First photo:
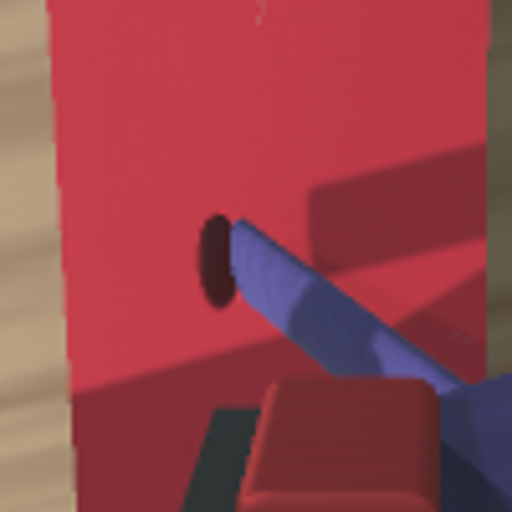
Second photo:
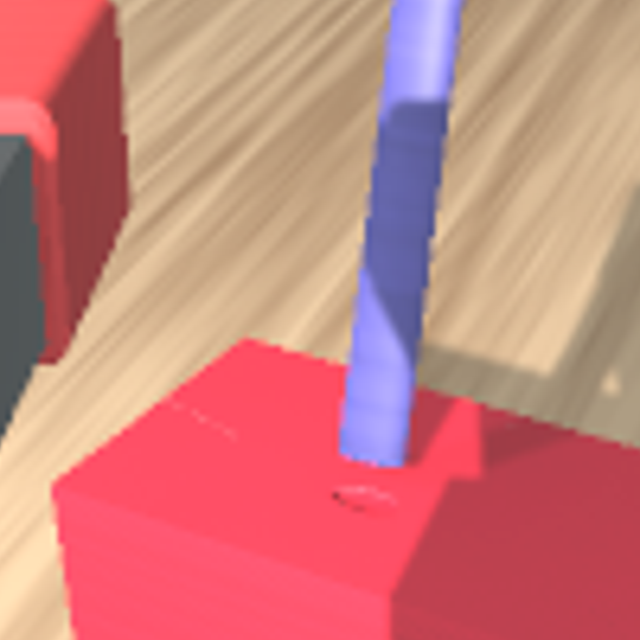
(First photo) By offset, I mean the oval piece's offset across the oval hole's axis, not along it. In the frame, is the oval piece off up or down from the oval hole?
up
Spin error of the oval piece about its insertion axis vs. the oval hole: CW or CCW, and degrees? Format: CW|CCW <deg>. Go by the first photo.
CCW 10.6
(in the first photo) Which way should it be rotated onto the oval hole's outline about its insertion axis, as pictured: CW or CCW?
CW
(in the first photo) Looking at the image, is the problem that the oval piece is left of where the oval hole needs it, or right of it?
It's right of it.
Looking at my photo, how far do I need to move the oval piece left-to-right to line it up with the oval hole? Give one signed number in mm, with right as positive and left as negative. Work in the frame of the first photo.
-2.4 mm
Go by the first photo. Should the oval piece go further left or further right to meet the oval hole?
left
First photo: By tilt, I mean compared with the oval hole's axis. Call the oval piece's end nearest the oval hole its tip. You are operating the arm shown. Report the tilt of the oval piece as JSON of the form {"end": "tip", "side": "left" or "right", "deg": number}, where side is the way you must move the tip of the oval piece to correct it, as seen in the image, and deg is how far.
{"end": "tip", "side": "right", "deg": 18.4}
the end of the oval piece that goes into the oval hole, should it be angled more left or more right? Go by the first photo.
right
